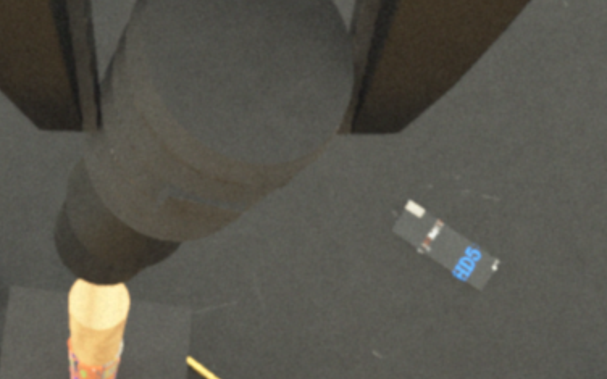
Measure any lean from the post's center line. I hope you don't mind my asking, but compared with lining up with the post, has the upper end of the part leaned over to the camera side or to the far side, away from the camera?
Camera side
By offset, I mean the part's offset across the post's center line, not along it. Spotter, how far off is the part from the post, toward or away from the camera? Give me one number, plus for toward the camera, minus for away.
-7.9 mm
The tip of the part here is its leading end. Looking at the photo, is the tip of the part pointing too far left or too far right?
It's pointing too far left.
